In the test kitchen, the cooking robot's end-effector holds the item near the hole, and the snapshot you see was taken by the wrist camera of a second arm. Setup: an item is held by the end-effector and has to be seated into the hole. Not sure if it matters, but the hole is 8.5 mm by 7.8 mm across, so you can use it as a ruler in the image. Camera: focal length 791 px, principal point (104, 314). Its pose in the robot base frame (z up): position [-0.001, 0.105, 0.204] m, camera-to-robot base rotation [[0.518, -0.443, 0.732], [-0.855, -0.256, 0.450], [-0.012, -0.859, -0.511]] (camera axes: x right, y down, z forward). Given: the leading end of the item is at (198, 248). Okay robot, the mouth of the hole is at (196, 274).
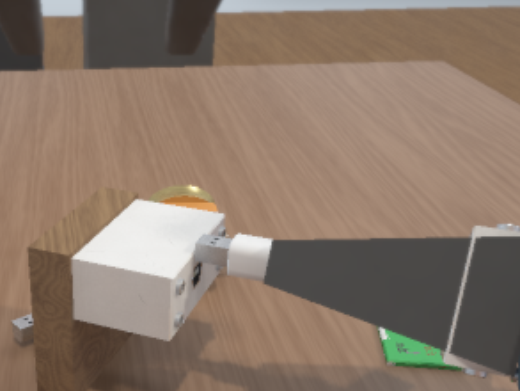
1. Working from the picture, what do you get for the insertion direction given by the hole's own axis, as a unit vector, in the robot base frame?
[-0.11, 0.99, 0.00]
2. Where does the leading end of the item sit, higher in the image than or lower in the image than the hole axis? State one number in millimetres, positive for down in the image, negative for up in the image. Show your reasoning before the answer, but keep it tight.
Tip at (198, 248), hole at (196, 274)
Gap along the axis ≈ 0.2 mm
Pushed straight in, it lands at (197, 247)
Its miss has a component of 26.1 px up in the image
Scale that way ≈ 2.93 px/mm
Offset = 26.1 / 2.93 = 8.9 mm
=> -8.9
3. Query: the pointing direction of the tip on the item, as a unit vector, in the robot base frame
[-0.11, 0.99, 0.00]
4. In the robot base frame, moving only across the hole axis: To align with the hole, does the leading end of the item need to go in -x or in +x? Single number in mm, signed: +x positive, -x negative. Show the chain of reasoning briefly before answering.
Move down in the image ≈ 8.9 mm, along [-0.47, -0.05, -0.88]
Move away from the camera ≈ 5.3 mm, along [0.88, 0.10, -0.47]
x: 8.9 × -0.47 + 5.3 × 0.88 = 0.5 mm
=> +0.5
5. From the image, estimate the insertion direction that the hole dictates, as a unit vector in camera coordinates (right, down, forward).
[-0.91, -0.21, 0.37]
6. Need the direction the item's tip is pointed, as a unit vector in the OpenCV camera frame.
[-0.91, -0.20, 0.37]
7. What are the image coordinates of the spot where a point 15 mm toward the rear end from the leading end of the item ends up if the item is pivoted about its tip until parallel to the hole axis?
(241, 255)
